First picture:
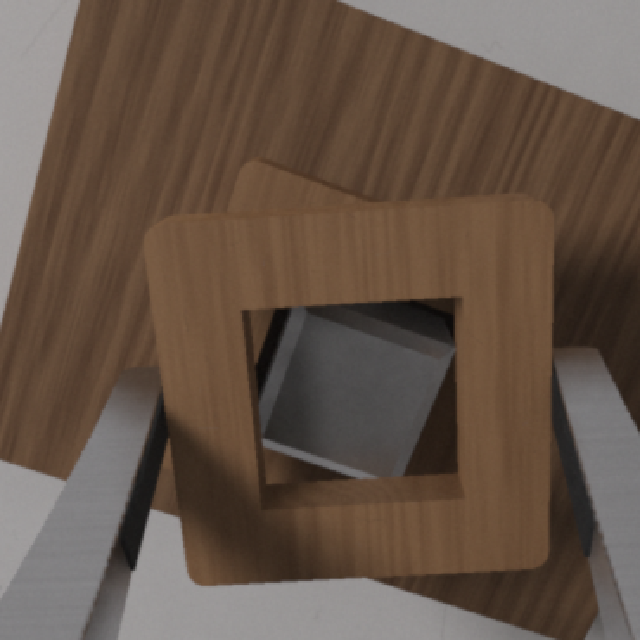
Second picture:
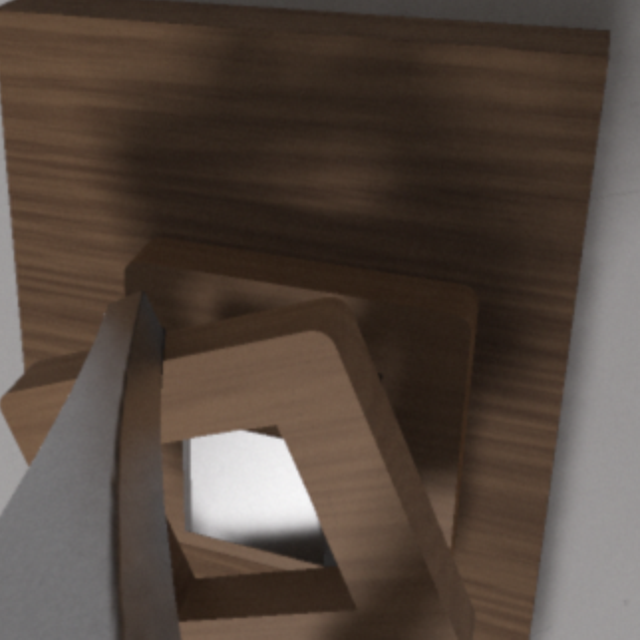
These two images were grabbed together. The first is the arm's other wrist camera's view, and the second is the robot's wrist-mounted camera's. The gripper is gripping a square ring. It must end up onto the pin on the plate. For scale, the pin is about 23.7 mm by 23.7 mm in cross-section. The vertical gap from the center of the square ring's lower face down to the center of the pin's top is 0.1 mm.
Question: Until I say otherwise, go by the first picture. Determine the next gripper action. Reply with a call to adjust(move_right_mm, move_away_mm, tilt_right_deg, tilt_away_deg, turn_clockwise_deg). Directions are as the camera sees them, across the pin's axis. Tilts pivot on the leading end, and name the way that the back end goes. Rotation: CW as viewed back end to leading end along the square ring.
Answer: adjust(-1.1, 1.8, 0, 0, 24)
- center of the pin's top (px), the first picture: [349, 399]
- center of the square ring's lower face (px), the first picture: [356, 387]
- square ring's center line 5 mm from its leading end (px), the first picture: [357, 398]
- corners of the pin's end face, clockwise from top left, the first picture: [307, 312], [439, 359], [389, 480], [262, 438]
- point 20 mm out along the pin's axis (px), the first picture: [350, 450]
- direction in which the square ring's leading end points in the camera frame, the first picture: [0.01, -0.33, 0.94]
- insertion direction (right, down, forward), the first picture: [0.01, -0.33, 0.94]
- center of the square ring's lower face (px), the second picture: [242, 488]
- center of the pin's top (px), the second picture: [257, 493]
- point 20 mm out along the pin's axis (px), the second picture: [208, 594]
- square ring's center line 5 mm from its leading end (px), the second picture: [231, 511]
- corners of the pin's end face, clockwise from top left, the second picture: [190, 419], [328, 449], [323, 566], [192, 532]
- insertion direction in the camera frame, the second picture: [0.37, -0.35, 0.86]
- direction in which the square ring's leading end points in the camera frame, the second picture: [0.37, -0.35, 0.86]
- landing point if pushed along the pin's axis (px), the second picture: [242, 487]
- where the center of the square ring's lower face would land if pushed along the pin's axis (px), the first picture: [356, 387]
